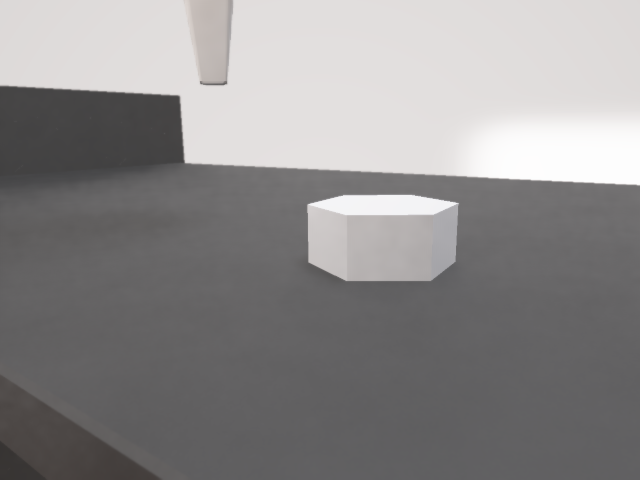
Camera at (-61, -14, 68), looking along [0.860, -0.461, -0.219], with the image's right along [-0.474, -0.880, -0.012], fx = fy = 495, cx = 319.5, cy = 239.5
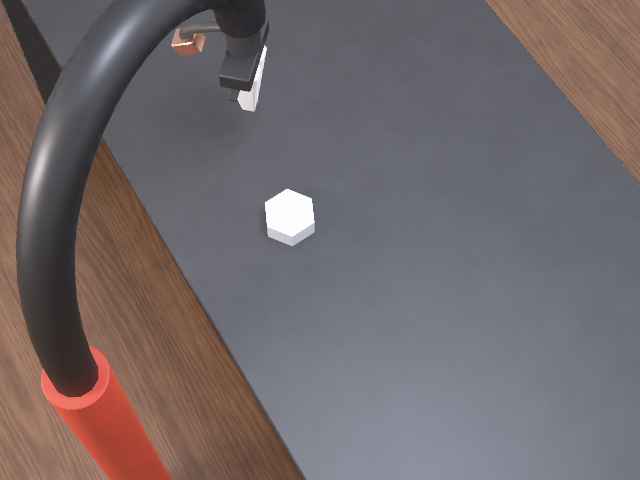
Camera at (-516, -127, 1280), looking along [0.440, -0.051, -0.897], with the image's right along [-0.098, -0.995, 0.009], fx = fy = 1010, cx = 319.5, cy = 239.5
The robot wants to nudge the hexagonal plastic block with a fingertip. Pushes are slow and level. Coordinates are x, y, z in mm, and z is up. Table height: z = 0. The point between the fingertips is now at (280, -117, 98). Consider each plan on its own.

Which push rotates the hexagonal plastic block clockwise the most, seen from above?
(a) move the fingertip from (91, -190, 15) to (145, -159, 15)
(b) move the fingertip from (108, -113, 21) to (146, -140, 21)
(b)

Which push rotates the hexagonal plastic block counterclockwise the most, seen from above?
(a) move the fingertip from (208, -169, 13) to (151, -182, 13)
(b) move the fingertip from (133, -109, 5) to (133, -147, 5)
(b)

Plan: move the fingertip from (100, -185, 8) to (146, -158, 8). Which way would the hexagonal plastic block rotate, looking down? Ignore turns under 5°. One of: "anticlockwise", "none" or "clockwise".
none
